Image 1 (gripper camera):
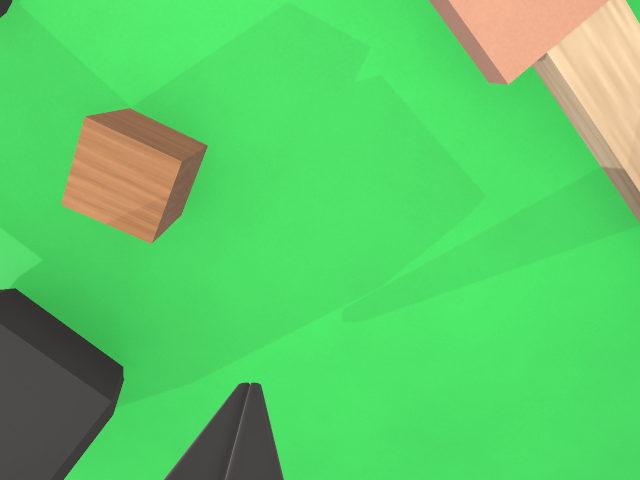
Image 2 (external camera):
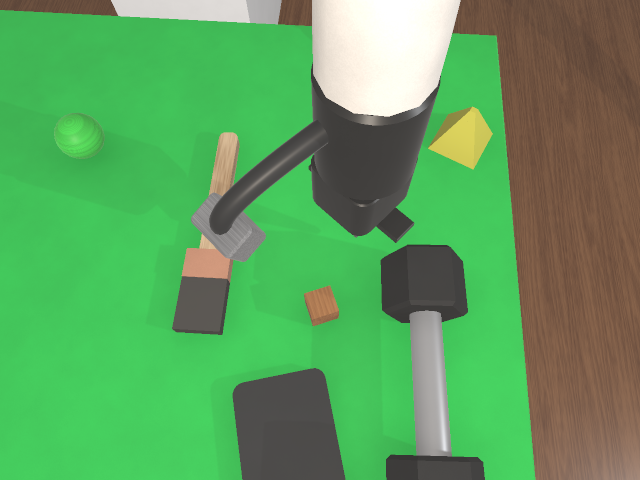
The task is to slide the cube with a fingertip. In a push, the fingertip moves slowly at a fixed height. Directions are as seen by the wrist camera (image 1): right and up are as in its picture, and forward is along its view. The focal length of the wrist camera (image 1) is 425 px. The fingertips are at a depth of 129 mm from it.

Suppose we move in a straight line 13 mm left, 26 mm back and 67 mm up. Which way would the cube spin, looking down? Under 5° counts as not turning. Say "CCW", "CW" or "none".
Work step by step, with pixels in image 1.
The push goes from (250, 388) to (179, 149).
In image 1, it goes mostly up.
The center of mass is at (140, 172). Projected to the push's height, it's at (132, 176).
The push's line passes right of the center of mass.
Pushing up, right of the center of mass, turns it counterclockwise.
Answer: CCW

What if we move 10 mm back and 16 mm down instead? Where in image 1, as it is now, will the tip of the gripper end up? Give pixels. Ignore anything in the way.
(244, 459)

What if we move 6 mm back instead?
(247, 395)
